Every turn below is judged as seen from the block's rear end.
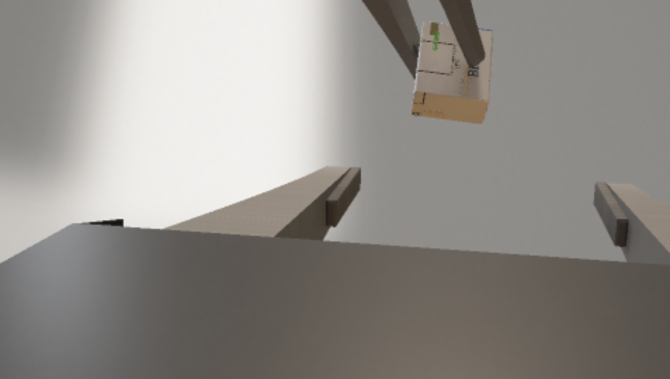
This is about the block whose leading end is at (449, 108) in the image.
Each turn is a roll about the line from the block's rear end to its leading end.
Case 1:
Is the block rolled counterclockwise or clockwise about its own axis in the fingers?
clockwise
